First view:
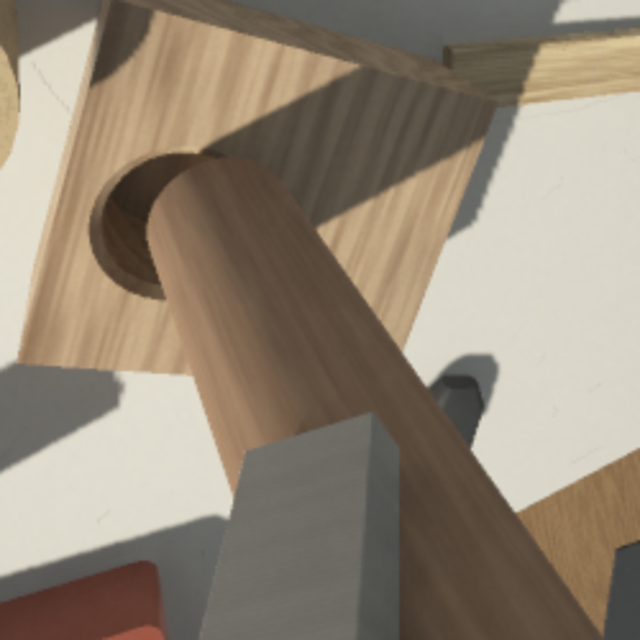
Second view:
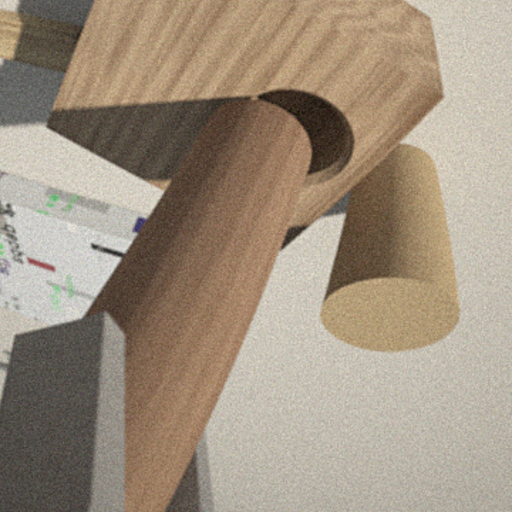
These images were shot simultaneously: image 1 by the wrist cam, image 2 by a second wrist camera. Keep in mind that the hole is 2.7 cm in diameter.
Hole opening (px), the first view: x=180, y=225
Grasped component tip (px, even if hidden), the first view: x=219, y=217
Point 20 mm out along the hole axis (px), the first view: x=191, y=284
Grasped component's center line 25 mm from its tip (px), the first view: x=260, y=299
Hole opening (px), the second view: x=288, y=141
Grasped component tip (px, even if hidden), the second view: x=258, y=143
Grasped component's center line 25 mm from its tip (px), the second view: x=224, y=215
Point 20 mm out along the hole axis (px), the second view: x=275, y=205
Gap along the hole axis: 1.7 mm
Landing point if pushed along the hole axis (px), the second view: x=259, y=138
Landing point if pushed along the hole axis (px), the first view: x=217, y=213
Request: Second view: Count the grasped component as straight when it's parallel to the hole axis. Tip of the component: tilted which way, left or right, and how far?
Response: 6° to the right
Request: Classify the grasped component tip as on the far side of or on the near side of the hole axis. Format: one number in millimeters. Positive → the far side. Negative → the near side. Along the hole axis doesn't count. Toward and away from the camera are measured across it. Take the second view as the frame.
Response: 1.1
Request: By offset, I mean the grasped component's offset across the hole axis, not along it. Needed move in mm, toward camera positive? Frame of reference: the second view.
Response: 1.1 mm
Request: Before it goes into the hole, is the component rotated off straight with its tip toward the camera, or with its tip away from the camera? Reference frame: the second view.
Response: It's rotated with its tip away from the camera.
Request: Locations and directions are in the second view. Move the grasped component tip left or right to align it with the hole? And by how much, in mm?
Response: Right, 6.8 mm
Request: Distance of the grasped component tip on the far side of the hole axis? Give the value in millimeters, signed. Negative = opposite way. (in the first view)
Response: -0.4
